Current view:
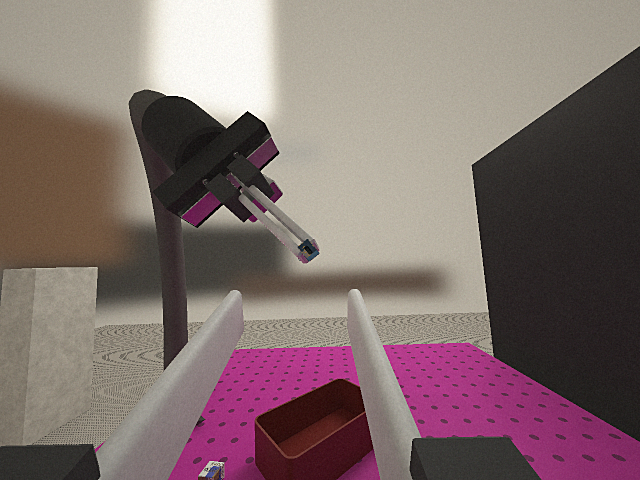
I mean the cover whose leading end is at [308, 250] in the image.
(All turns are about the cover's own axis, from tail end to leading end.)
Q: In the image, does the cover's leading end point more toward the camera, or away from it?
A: Toward

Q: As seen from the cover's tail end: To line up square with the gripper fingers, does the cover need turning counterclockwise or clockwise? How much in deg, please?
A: Clockwise, 7°

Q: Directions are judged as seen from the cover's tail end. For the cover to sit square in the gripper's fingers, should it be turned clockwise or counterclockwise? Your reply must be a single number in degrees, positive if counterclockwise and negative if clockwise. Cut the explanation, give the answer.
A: -7
